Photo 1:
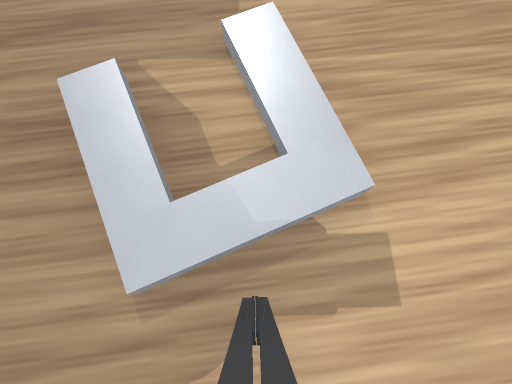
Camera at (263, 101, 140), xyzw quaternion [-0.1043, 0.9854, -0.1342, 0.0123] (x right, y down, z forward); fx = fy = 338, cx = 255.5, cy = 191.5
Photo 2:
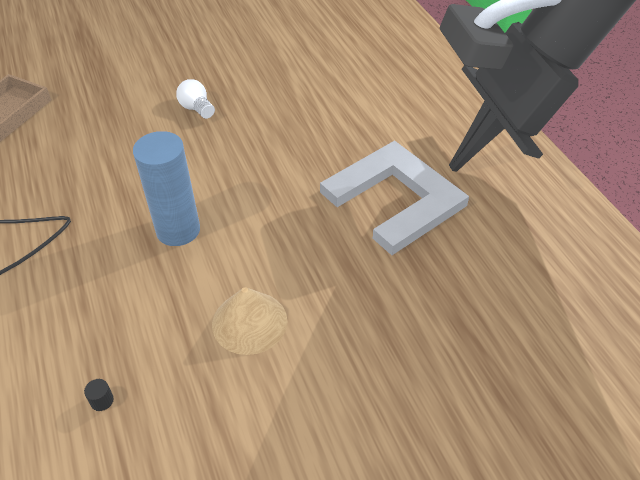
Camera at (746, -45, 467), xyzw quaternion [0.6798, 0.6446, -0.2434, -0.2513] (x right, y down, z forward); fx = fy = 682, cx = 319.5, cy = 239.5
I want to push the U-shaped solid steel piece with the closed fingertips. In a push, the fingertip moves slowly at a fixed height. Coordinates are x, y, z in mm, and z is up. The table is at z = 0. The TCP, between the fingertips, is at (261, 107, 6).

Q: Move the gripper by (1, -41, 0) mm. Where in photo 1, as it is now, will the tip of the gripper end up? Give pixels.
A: (272, 197)

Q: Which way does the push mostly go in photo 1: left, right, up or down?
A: up

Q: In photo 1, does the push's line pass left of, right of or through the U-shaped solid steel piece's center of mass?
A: Right of it

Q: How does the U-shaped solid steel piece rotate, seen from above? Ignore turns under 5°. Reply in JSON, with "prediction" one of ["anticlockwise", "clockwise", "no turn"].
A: {"prediction": "anticlockwise"}

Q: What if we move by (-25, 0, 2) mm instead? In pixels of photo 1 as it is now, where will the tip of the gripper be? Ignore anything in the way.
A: (321, 317)
